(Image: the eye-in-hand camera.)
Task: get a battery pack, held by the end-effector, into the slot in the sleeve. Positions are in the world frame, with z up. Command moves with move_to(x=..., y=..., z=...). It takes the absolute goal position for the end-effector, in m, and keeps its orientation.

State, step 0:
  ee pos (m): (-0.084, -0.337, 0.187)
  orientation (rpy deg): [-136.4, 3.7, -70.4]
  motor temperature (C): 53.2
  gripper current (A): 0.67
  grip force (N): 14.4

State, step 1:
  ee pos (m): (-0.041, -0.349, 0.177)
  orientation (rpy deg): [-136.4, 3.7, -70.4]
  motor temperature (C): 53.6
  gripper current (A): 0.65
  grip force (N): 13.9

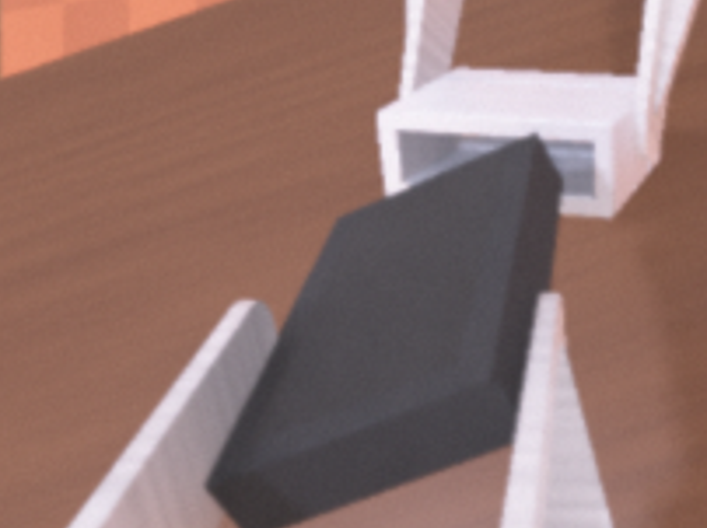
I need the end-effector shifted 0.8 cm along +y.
move_to(x=-0.041, y=-0.341, z=0.177)
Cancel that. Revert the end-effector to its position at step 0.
move_to(x=-0.084, y=-0.337, z=0.187)
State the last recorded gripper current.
0.65 A
